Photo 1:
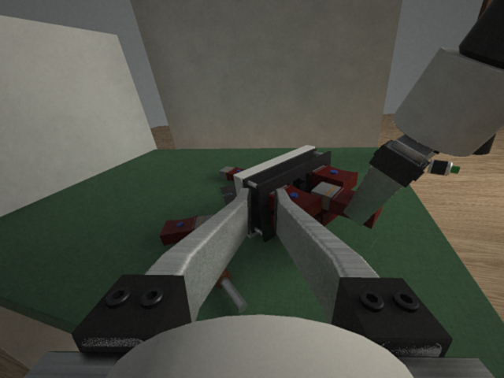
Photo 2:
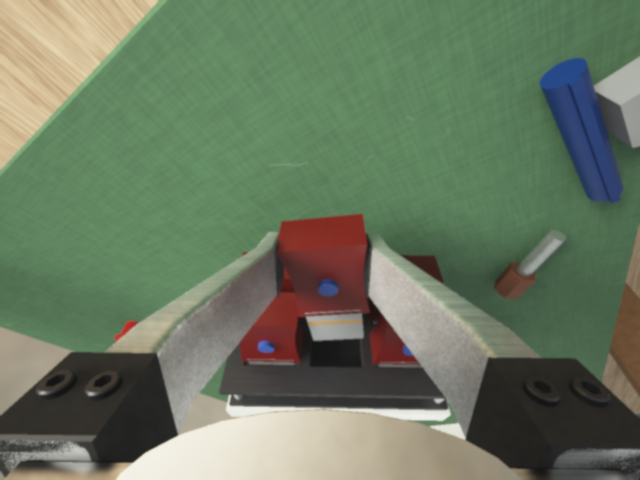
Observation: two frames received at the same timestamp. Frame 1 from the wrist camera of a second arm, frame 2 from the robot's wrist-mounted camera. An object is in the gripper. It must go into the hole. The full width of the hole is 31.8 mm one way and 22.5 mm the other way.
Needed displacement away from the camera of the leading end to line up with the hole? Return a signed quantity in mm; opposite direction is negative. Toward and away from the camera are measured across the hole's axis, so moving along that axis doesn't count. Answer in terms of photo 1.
-2

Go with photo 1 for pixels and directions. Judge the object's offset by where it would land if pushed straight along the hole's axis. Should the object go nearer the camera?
Yes

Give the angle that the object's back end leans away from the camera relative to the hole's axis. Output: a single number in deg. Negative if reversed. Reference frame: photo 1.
9

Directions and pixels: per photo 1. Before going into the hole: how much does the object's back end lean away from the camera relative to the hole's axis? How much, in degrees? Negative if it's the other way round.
9

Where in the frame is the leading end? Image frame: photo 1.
[315, 192]

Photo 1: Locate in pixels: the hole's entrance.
[301, 184]

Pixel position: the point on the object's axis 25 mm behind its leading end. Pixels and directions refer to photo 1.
[334, 198]

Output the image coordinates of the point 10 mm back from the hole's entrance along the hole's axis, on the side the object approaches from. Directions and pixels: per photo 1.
[307, 186]

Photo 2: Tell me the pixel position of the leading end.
[338, 324]

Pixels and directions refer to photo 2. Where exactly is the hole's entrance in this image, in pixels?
[336, 347]

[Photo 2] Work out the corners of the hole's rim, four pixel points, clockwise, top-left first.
[312, 330], [359, 331], [362, 366], [311, 365]

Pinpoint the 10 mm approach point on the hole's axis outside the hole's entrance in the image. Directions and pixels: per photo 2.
[337, 340]

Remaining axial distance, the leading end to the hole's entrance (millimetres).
24 mm

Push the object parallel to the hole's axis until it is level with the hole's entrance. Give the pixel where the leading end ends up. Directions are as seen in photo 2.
[336, 342]

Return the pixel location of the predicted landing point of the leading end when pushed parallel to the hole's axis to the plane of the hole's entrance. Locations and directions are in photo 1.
[301, 187]

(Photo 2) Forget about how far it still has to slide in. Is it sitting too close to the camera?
No

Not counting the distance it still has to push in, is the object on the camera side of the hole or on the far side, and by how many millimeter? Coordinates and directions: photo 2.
On the far side, 4 mm.
